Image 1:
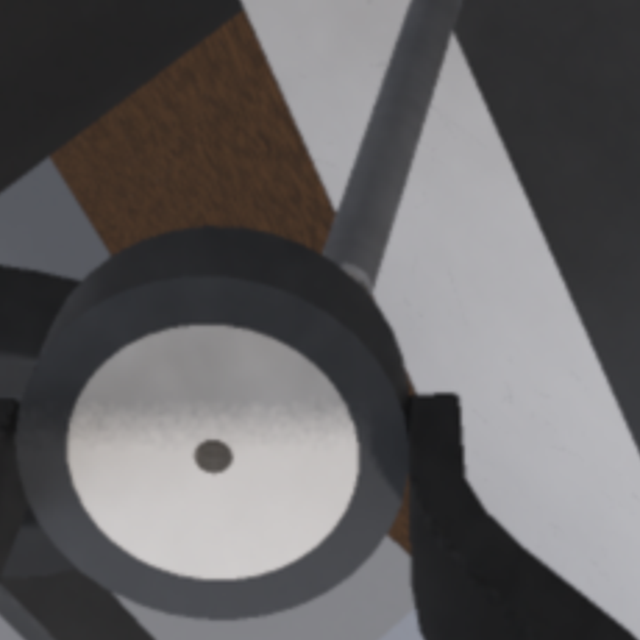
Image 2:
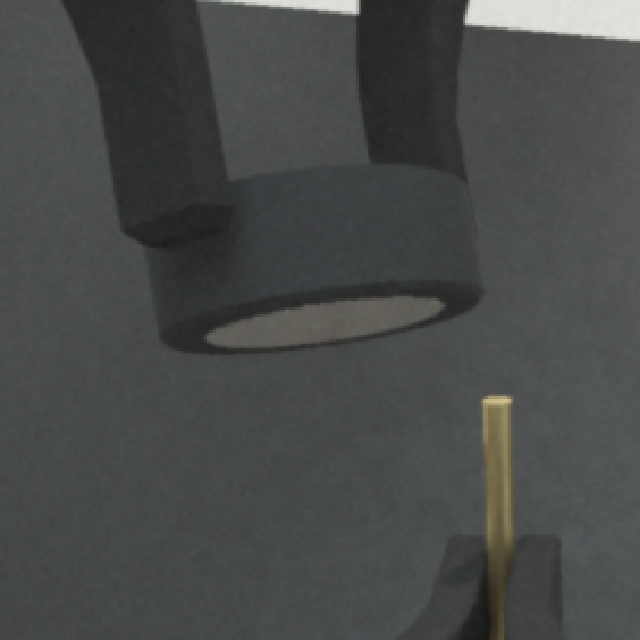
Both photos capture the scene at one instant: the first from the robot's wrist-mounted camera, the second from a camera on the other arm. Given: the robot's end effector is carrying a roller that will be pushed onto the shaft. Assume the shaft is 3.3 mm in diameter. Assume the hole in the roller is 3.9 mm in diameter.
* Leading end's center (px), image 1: (226, 393)
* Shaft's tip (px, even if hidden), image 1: (274, 495)
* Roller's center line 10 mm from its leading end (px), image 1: (217, 438)
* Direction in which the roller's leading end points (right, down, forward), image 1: [-0.02, -0.43, 0.90]
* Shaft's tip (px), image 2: (497, 400)
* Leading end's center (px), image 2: (327, 324)
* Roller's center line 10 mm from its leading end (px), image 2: (313, 241)
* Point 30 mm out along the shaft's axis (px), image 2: (489, 129)
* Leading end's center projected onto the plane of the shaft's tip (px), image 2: (330, 379)
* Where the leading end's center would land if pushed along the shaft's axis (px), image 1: (242, 350)

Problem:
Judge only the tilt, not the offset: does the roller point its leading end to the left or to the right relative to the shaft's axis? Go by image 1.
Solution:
Left

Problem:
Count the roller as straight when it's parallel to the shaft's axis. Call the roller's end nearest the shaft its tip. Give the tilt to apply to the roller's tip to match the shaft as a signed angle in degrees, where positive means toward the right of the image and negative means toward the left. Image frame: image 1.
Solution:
+4.8°

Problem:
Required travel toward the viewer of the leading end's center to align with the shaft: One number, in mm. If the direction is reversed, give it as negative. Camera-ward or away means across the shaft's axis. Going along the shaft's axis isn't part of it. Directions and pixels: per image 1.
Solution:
-21.4

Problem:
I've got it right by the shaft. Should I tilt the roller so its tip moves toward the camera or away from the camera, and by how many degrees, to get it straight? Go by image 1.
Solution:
Tip toward the camera, 20.6°

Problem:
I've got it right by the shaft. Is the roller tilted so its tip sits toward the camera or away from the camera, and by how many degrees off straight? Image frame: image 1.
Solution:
Tip away from the camera, 20.6°

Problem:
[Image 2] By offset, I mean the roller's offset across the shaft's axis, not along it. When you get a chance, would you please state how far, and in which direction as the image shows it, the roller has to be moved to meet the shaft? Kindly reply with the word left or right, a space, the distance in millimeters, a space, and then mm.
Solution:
right 19.1 mm

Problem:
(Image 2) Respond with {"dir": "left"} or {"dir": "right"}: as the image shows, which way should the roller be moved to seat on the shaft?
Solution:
{"dir": "right"}
